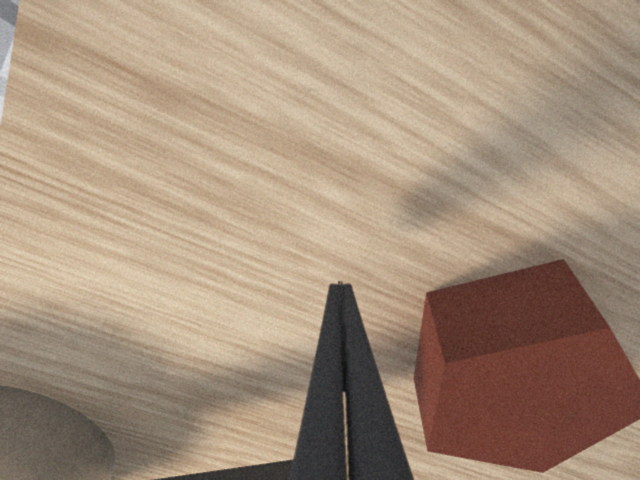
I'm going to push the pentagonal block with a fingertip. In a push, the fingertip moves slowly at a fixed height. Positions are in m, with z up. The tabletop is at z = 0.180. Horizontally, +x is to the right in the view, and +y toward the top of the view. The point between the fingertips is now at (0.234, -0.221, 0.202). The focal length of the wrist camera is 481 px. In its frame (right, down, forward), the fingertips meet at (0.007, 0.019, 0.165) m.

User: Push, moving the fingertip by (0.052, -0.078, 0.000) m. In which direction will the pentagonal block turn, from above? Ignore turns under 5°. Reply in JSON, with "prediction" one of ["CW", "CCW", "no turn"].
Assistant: {"prediction": "CCW"}

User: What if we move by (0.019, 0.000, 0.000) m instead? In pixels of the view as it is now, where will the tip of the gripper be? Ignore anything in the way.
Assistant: (394, 296)
